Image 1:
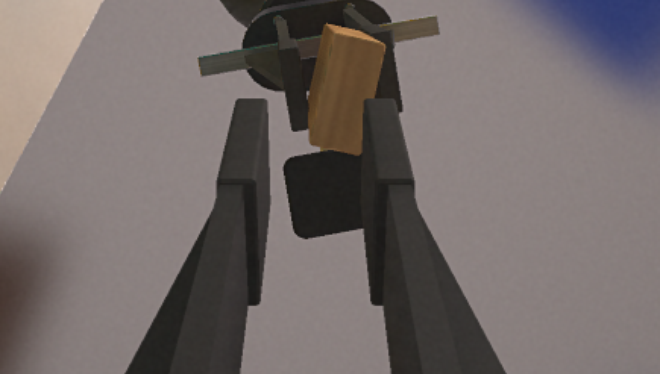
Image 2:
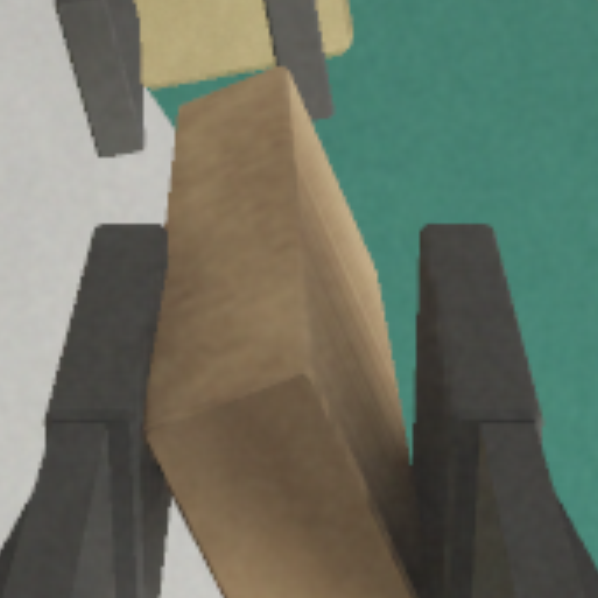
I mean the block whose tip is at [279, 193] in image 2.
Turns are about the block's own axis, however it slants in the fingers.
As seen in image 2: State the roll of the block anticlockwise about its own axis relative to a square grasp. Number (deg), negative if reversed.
22
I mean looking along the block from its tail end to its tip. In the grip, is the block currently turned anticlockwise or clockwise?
anticlockwise
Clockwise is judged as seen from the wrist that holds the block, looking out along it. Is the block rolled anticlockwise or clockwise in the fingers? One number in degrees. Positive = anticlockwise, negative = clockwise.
22
